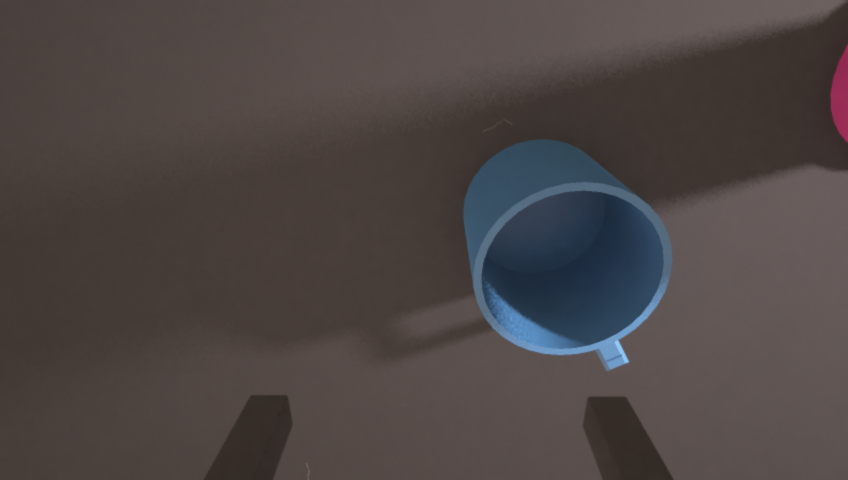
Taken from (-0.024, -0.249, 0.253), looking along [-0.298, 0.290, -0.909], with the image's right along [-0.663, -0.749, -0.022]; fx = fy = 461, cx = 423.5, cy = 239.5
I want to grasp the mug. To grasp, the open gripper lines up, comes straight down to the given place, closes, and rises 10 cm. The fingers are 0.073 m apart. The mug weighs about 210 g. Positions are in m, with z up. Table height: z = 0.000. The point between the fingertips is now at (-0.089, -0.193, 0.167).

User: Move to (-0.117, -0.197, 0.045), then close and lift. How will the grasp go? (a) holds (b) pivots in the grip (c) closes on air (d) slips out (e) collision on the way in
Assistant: a
